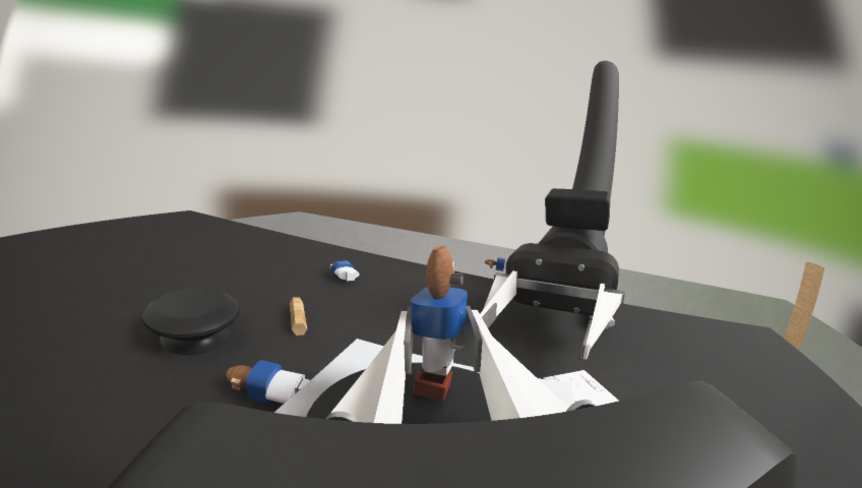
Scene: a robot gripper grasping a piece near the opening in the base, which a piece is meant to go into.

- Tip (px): [439, 368]
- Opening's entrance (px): [433, 375]
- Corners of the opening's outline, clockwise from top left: [425, 366], [448, 371], [442, 384], [419, 378]
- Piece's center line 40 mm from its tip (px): [439, 268]
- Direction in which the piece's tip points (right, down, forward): [0.01, 0.99, 0.17]
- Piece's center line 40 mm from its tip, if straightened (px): [452, 269]
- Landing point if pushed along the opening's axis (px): [438, 374]
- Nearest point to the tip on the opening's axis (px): [434, 369]
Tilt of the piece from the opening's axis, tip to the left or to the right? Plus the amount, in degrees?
Right, 6°
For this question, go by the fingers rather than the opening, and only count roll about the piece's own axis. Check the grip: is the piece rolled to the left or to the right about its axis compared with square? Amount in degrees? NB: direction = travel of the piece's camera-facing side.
Left, 21°
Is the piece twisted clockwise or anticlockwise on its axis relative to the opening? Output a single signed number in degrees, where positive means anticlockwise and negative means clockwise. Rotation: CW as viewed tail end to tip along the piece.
-5
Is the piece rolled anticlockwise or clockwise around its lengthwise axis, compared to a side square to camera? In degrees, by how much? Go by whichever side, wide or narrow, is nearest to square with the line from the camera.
Clockwise, 18°
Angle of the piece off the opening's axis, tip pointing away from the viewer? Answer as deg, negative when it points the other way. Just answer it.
-1
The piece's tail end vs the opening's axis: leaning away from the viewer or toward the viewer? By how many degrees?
Away, 1°
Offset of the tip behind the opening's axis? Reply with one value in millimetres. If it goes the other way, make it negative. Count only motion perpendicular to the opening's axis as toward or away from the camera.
+1.3
